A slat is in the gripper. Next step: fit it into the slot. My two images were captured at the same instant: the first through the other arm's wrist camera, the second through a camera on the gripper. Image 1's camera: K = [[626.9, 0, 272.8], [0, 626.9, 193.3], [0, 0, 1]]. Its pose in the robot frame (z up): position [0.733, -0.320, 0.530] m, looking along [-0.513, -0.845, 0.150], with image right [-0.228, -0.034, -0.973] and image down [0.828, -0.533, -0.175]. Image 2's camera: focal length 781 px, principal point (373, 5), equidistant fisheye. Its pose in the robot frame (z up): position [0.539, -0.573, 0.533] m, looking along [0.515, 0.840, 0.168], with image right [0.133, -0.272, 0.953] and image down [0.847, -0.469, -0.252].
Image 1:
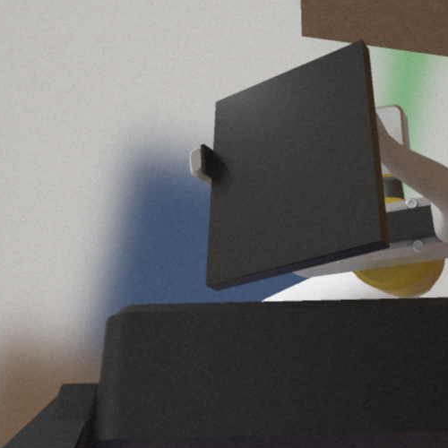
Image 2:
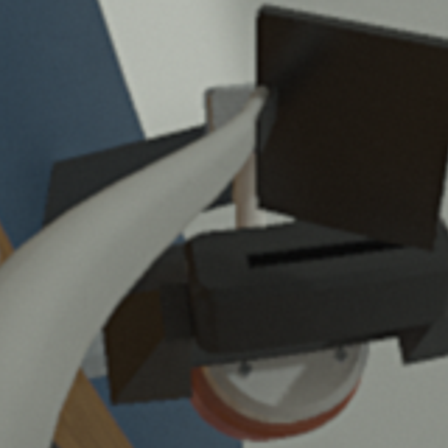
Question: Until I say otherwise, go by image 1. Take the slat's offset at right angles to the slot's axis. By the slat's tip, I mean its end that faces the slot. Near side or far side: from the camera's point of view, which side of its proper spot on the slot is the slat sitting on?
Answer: Far side
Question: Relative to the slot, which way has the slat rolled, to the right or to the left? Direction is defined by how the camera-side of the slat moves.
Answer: Left
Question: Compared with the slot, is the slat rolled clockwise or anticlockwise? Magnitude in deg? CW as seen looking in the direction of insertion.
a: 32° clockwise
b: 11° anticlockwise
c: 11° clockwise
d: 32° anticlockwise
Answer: a
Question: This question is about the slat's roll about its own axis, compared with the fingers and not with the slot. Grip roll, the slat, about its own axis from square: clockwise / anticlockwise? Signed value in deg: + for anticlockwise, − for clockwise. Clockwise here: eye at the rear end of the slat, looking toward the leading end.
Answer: -13
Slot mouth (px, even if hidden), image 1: (292, 323)
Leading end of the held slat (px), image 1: (291, 268)
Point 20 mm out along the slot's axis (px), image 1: (289, 231)
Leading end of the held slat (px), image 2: (345, 226)
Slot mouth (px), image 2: (334, 250)
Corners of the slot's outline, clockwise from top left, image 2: (246, 253), (413, 232), (420, 244), (249, 267)
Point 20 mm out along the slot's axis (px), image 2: (340, 190)
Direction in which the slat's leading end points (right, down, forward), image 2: [-0.08, 0.90, 0.43]
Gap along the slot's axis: 14.6 mm
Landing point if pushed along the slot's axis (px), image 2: (340, 269)
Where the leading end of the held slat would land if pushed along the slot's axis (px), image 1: (294, 334)
